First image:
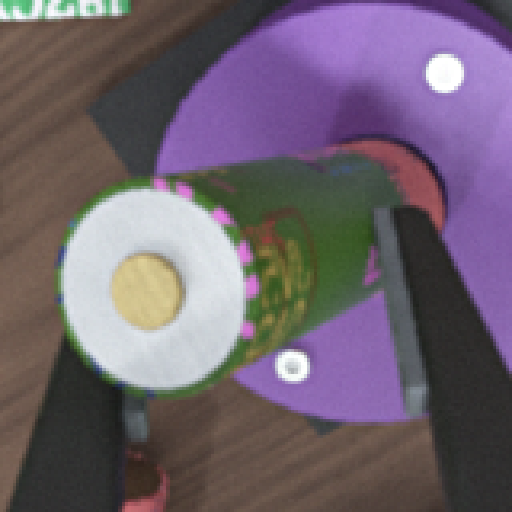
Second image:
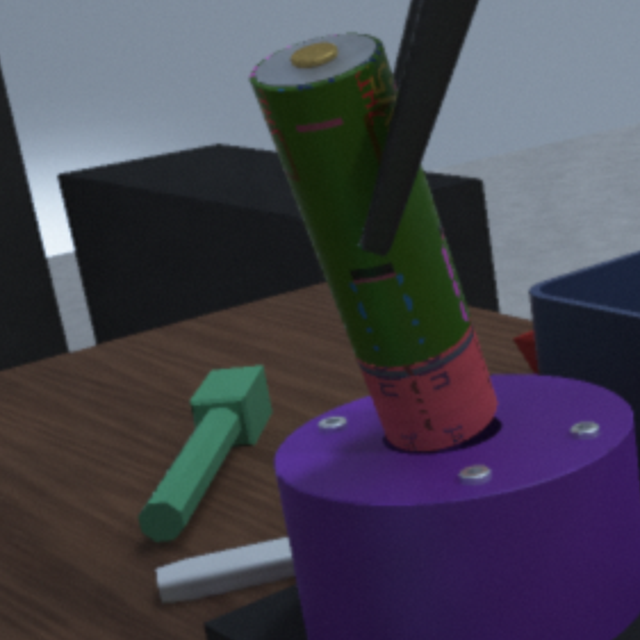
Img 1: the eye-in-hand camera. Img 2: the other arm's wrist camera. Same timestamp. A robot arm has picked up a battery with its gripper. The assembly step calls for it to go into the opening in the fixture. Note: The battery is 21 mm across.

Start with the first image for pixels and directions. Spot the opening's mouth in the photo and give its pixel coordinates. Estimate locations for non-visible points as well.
(373, 206)
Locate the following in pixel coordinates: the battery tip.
(372, 213)
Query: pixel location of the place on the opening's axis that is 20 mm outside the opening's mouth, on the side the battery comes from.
(366, 246)
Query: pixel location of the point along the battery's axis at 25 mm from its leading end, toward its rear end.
(314, 234)
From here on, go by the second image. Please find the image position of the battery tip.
(441, 417)
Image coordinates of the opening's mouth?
(442, 432)
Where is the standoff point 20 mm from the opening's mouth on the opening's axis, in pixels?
(427, 328)
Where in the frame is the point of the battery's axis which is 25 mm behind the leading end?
(401, 302)
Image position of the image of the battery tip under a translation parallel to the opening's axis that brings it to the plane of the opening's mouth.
(443, 432)
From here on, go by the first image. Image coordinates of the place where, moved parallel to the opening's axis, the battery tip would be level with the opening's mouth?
(373, 207)
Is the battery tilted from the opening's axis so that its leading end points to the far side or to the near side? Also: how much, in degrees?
7° to the far side
